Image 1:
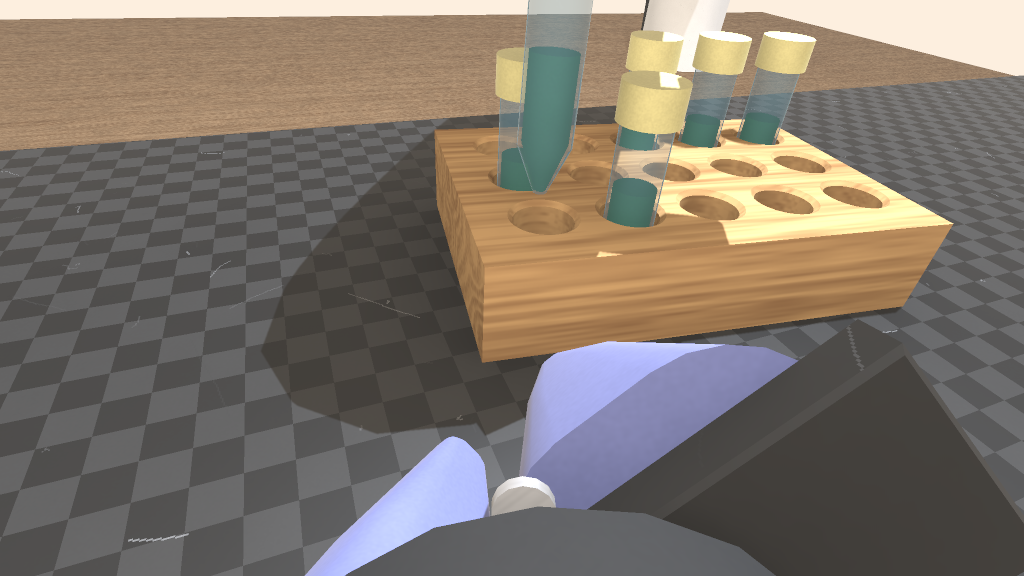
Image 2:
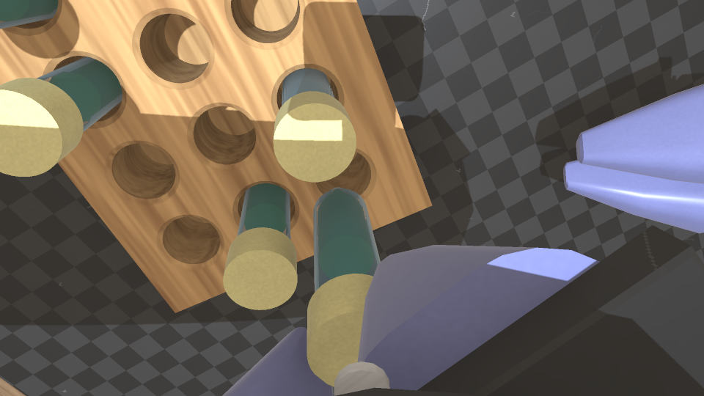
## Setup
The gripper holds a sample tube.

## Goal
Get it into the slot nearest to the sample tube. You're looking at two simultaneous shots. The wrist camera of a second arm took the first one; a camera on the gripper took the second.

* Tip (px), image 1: (539, 191)
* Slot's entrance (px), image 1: (544, 216)
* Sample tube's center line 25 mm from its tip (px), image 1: (548, 113)
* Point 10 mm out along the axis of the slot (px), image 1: (546, 187)
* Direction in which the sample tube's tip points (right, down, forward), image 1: [-0.07, 0.83, 0.55]
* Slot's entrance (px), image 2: (343, 177)
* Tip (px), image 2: (337, 192)
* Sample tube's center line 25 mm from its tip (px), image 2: (342, 228)
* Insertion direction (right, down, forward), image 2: [-0.13, -0.44, 0.89]
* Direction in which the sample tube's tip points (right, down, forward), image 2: [-0.08, -0.43, 0.90]
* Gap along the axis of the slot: 7.0 mm
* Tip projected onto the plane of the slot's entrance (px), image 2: (335, 184)
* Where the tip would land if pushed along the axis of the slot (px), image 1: (537, 211)
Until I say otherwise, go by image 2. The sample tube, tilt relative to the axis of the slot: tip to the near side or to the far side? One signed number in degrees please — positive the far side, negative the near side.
1
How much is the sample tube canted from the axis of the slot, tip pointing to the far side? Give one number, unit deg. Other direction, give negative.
1
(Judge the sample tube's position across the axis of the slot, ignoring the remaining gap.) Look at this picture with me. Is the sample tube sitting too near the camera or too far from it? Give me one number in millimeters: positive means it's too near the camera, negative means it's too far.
-1.7 mm
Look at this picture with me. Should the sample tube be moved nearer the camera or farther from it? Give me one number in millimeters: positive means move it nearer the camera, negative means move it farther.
+1.7 mm
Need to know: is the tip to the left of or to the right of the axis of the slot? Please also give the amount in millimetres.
3.3 mm left
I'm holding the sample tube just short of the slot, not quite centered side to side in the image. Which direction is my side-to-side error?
Leftward.
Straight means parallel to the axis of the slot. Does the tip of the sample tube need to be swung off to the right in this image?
No.
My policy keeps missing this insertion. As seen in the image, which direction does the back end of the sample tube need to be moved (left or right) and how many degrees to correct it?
Right, 2 degrees
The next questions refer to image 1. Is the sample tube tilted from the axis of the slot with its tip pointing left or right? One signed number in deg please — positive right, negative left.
-1
